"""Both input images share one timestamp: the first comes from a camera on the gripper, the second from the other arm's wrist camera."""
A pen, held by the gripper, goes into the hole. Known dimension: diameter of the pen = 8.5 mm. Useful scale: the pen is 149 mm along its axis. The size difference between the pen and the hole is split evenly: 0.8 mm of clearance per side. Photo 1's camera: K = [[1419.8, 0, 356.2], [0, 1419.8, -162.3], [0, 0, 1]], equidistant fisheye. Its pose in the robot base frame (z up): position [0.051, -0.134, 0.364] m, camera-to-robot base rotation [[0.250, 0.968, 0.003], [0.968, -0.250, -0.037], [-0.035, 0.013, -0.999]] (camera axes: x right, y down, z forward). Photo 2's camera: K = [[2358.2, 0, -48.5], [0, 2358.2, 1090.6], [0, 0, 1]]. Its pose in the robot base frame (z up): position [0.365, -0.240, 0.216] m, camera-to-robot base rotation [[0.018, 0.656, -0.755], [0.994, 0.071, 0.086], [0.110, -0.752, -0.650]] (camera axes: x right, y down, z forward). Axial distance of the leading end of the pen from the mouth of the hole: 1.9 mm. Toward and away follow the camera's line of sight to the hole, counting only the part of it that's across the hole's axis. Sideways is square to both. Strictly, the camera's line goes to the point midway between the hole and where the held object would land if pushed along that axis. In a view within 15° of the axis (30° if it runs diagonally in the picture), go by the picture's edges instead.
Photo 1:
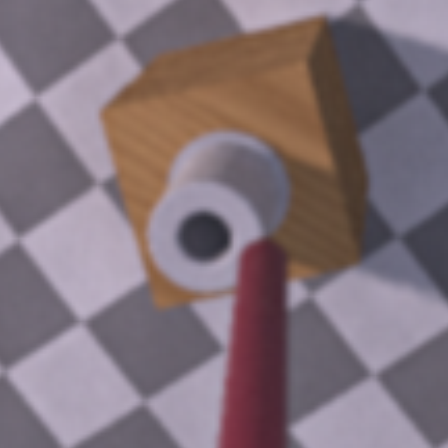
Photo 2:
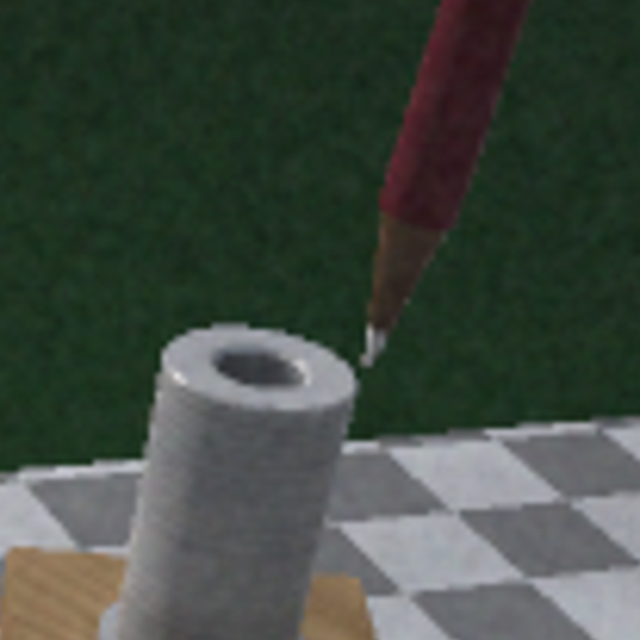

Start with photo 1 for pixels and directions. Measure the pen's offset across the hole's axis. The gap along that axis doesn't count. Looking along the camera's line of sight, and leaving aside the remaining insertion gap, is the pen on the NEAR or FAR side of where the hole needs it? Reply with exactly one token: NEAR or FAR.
NEAR

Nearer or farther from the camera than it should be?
nearer

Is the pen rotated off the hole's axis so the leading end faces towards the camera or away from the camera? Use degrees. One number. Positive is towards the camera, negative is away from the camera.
-3

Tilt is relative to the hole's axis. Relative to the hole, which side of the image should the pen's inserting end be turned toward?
Right

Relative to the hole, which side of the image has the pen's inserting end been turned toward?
Left
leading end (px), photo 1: [264, 235]
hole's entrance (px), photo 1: [205, 239]
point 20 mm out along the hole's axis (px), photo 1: [189, 272]
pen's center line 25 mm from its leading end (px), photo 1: [262, 275]
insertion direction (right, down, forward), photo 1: [0.03, -0.01, 1.00]
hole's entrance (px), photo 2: [261, 366]
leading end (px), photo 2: [367, 365]
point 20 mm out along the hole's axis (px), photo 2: [298, 185]
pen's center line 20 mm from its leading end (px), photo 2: [426, 185]
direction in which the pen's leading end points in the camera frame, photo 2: [-0.19, 0.74, 0.64]
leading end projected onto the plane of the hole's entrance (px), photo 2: [363, 382]
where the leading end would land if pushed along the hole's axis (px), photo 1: [265, 232]
